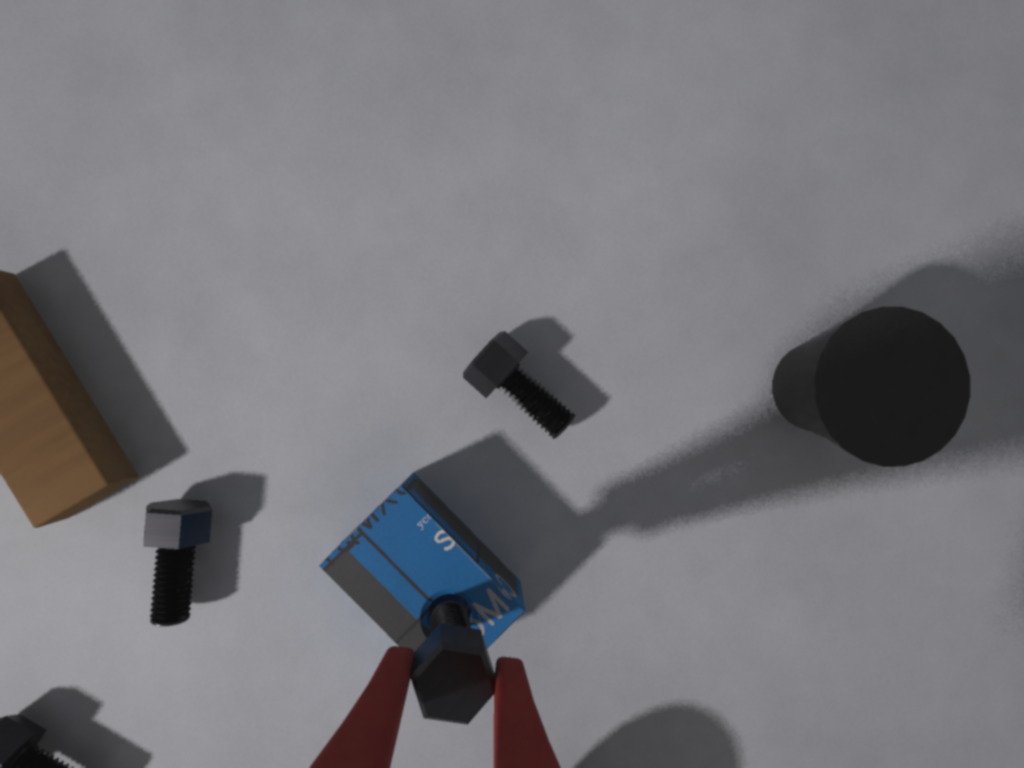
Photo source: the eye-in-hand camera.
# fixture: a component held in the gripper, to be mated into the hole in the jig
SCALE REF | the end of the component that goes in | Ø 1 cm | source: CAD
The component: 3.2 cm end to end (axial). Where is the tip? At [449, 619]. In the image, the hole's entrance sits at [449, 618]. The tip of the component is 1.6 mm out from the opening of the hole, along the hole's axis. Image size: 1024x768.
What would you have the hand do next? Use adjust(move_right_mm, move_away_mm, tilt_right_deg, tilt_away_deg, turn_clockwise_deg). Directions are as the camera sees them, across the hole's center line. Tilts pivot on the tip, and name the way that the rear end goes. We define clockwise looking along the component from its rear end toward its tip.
adjust(-0.2, 0.5, -5, 0, 0)
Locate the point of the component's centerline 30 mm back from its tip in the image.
[454, 680]
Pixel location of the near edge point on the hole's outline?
[452, 596]
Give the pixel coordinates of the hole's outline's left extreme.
[426, 615]
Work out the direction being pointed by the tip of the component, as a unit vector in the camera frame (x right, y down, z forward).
[-0.14, -0.01, 0.99]
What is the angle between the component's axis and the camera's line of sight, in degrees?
23°
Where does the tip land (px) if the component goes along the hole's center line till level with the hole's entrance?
[450, 616]
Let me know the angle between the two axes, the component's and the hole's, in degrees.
5°
